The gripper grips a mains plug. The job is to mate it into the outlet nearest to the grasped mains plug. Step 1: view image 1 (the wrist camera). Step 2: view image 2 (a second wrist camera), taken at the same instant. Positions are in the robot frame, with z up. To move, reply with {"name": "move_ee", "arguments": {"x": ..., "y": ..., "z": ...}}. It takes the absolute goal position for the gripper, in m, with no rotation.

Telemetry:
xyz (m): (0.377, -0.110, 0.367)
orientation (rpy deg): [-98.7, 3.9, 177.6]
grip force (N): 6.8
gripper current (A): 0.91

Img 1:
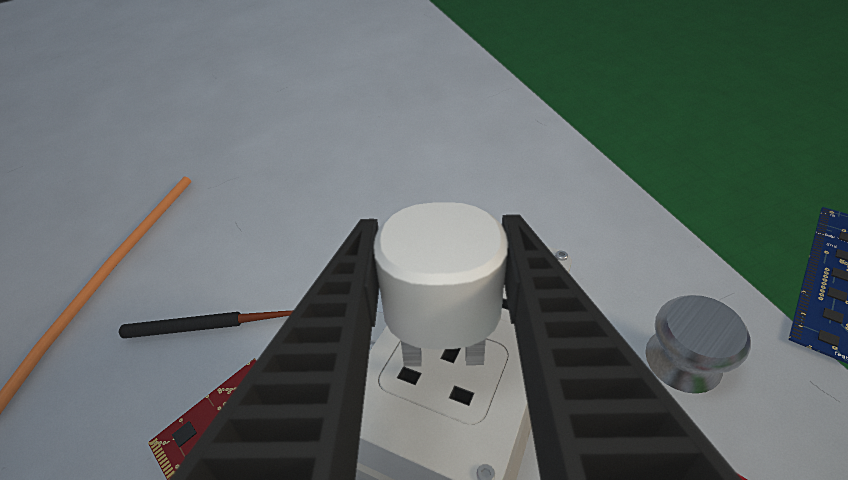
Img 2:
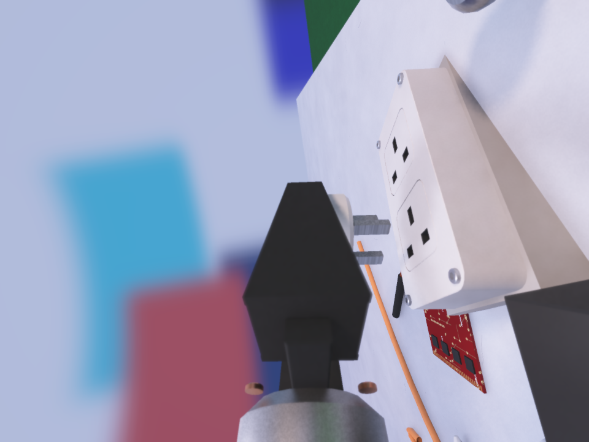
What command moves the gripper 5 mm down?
{"name": "move_ee", "arguments": {"x": 0.377, "y": -0.110, "z": 0.362}}
